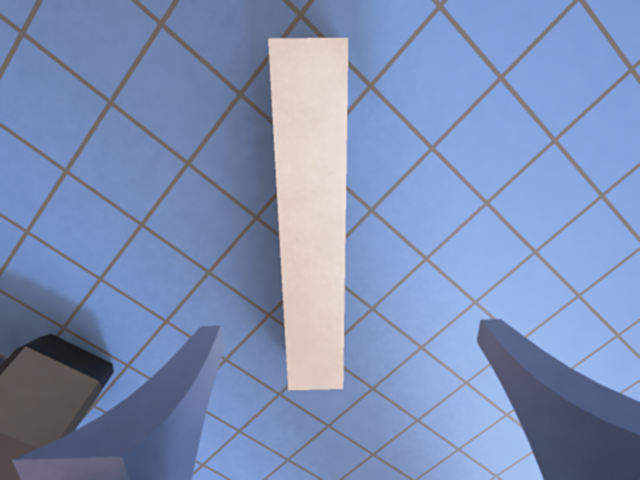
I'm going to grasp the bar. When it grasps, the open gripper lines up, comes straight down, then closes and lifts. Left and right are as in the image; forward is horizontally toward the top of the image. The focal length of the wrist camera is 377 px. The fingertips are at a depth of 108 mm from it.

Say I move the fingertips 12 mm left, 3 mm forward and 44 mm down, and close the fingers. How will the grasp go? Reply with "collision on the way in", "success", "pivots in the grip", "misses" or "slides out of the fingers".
misses
